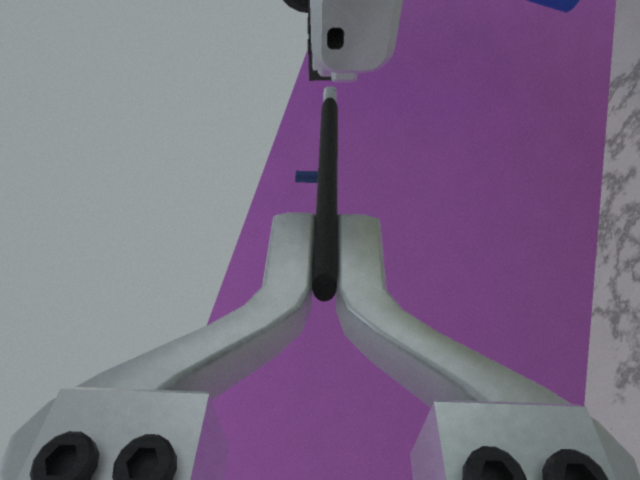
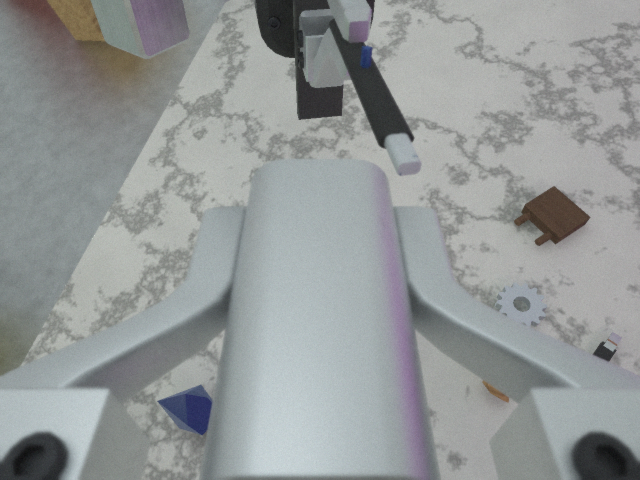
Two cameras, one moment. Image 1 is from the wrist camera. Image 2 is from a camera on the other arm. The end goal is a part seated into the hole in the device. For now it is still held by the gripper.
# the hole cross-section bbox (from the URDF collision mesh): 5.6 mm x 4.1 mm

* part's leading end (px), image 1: (330, 94)
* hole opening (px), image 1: (335, 38)
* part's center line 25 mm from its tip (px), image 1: (328, 147)
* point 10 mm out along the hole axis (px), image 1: (337, 63)
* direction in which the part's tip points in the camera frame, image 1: [0.03, -0.71, 0.70]
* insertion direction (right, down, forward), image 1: [-0.03, -0.82, 0.57]
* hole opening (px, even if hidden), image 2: (331, 176)
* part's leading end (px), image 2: (409, 168)
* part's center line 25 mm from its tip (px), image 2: (376, 98)
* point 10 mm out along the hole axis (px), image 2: (331, 146)
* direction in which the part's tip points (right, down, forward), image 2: [0.17, 0.75, -0.64]
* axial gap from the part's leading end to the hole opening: 1 mm
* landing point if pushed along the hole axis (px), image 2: (410, 172)
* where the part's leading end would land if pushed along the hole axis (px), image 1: (329, 92)
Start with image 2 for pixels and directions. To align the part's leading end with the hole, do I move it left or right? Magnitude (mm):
15 mm left
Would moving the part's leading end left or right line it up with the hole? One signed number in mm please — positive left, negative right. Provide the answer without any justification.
15
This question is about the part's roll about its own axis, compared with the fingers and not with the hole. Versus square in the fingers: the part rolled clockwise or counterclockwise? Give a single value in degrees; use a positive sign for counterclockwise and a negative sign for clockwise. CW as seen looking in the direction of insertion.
0
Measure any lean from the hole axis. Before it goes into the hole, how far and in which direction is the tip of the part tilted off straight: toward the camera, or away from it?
5° away from the camera
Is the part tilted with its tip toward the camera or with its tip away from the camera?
It's tilted 5° with its tip away from the camera.
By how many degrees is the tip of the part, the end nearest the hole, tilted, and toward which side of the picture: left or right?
9° to the right
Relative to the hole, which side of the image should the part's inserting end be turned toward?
Left
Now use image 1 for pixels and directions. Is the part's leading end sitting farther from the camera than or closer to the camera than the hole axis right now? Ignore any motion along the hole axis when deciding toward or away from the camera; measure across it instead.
farther
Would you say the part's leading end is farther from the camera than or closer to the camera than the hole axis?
farther
